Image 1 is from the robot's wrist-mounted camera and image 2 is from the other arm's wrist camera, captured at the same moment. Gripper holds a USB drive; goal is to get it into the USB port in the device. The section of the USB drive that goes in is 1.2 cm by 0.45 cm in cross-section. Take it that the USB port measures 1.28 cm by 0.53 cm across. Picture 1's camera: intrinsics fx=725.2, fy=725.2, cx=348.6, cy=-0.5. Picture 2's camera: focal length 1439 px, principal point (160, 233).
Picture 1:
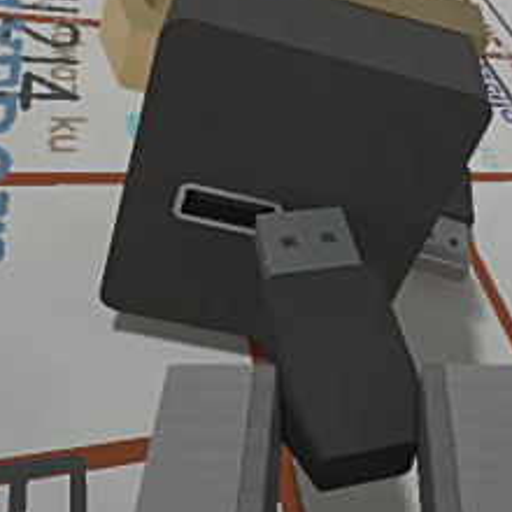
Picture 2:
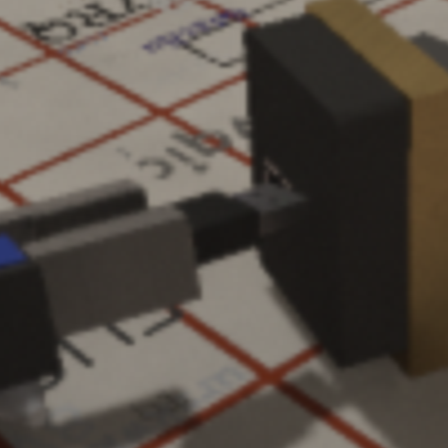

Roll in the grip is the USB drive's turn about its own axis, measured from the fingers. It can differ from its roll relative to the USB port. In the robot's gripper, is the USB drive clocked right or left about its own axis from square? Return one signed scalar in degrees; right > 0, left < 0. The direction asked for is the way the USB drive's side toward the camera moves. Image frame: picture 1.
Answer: 8

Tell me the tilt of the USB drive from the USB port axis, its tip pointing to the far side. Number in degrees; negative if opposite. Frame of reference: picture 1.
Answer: 5

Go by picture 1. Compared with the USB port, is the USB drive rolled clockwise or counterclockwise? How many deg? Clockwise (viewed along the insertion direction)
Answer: counterclockwise, 10°

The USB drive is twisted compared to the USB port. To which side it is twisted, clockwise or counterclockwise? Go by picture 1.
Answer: Counterclockwise

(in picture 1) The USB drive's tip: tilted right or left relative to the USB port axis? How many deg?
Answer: left, 15°
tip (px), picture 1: (297, 221)
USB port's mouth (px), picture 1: (227, 210)
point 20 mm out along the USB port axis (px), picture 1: (203, 340)
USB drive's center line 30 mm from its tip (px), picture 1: (357, 429)
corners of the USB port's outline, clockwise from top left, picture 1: (187, 187), (276, 207), (267, 232), (179, 213)
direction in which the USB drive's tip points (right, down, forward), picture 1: [-0.27, -0.46, 0.85]
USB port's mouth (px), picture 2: (278, 187)
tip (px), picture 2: (289, 200)
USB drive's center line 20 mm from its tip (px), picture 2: (203, 228)
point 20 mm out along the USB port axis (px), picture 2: (183, 213)
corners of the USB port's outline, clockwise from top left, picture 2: (265, 161), (291, 191), (292, 214), (266, 183)
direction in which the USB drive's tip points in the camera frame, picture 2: [0.83, -0.27, 0.48]
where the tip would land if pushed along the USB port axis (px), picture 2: (297, 198)
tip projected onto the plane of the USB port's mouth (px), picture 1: (298, 212)
